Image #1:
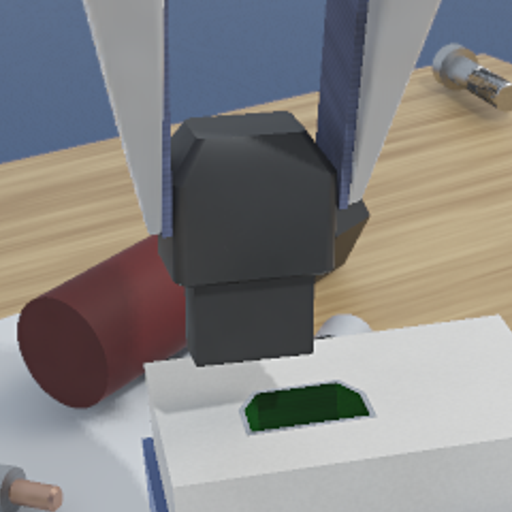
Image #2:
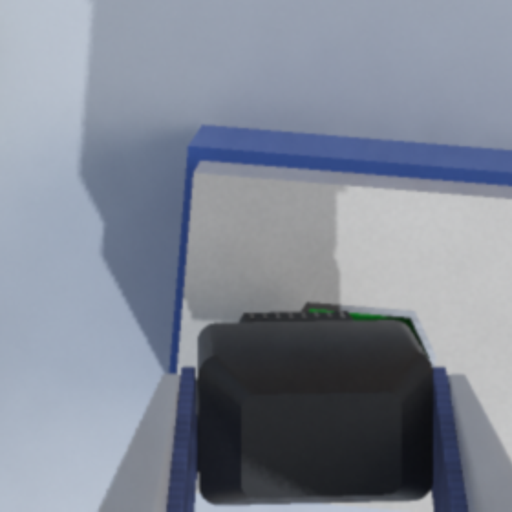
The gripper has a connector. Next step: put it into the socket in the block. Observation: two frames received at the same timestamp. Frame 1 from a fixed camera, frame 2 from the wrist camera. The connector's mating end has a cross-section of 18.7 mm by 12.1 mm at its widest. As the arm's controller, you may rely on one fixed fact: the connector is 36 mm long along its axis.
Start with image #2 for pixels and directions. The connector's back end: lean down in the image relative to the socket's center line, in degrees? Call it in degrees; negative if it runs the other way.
0
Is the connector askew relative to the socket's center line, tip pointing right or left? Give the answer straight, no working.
Left
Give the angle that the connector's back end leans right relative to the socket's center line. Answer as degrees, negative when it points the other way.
4
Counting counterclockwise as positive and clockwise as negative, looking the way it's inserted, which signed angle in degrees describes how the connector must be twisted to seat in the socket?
-5°
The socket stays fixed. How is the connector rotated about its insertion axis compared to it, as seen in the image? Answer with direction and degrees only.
counterclockwise 5 degrees
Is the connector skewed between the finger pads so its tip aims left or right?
Left
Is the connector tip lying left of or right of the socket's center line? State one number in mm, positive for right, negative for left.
-8.1
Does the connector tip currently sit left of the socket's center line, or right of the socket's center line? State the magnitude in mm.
8.1 mm left
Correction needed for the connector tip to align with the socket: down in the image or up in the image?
Down
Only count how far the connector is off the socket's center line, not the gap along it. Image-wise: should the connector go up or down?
Down
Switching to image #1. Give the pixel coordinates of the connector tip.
(245, 345)
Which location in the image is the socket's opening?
(303, 405)
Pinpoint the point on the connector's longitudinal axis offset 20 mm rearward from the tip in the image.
(245, 226)
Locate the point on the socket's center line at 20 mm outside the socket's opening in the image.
(296, 292)
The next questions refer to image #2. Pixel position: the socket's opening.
(356, 360)
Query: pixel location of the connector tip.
(295, 359)
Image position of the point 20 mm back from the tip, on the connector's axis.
(308, 402)
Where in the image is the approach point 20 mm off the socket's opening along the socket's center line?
(363, 399)
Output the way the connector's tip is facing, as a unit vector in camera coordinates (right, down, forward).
[-0.07, 0.01, 1.00]
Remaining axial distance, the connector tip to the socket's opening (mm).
11.2 mm
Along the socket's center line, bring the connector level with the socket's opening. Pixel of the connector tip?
(295, 339)
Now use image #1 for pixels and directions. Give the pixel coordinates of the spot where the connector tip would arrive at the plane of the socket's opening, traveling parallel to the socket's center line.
(250, 406)
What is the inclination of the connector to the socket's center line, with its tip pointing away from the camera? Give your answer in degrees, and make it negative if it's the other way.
0
